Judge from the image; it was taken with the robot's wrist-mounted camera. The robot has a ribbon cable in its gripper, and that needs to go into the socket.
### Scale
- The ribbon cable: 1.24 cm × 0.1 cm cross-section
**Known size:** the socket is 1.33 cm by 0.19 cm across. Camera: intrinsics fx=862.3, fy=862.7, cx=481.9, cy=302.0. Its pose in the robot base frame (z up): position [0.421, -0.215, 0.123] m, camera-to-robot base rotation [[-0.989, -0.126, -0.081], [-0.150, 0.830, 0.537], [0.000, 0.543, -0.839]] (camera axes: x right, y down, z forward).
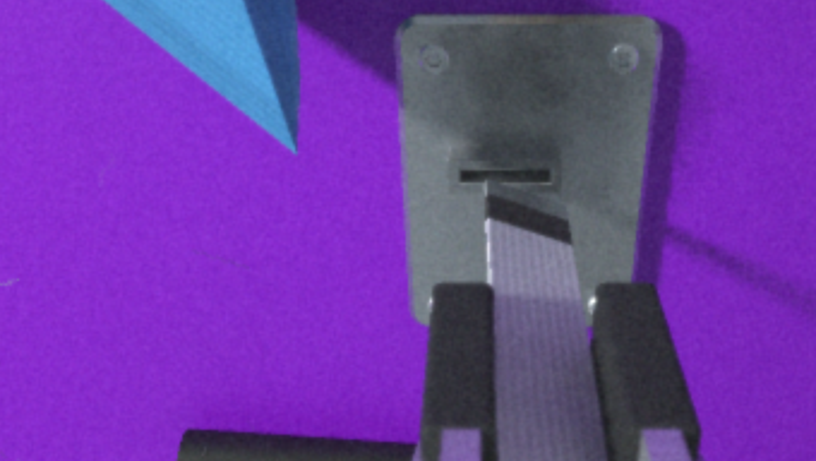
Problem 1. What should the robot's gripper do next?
Swing the ribbon cable's tail end 6° towards the camera, pivoting on its leading end. Twist it 22° counterclockwise, as seen from its tail end. Move the ribbon cable 2.7 mm left and 2.0 mm towards the camera. Then guide it straight in.

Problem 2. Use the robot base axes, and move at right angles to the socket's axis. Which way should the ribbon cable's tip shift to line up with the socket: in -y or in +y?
-y

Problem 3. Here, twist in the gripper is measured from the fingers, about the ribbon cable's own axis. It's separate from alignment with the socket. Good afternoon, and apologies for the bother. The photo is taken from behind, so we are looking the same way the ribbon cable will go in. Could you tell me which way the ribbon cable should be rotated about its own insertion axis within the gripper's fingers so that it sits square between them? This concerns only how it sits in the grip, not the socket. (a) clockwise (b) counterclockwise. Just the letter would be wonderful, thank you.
b

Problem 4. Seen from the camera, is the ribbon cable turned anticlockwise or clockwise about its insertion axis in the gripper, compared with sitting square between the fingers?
Clockwise

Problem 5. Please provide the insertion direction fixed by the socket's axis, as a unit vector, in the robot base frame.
[0.00, 0.00, -1.00]

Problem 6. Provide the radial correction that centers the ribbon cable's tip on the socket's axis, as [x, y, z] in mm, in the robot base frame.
[3.1, -1.3, 0.0]

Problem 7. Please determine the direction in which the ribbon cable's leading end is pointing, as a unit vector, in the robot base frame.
[0.03, -0.09, -1.00]

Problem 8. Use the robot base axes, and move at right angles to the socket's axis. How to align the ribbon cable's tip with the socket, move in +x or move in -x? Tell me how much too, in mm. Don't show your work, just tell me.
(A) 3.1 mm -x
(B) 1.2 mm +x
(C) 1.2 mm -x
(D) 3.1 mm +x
D

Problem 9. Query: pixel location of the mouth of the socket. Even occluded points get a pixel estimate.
(505, 177)

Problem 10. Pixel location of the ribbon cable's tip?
(525, 195)

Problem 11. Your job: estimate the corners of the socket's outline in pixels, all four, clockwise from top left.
(459, 170), (551, 170), (550, 183), (459, 183)

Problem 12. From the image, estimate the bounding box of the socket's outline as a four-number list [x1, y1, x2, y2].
[459, 170, 551, 183]

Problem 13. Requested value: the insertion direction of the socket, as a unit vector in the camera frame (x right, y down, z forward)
[0.00, -0.54, 0.84]

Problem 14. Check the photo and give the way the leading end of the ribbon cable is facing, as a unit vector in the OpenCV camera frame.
[-0.02, -0.62, 0.78]

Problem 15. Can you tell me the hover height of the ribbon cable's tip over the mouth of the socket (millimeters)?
2.4

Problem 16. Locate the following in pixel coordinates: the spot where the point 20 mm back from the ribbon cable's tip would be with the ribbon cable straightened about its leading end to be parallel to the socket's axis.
(532, 265)

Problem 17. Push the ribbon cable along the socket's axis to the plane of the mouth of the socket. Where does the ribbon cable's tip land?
(524, 187)
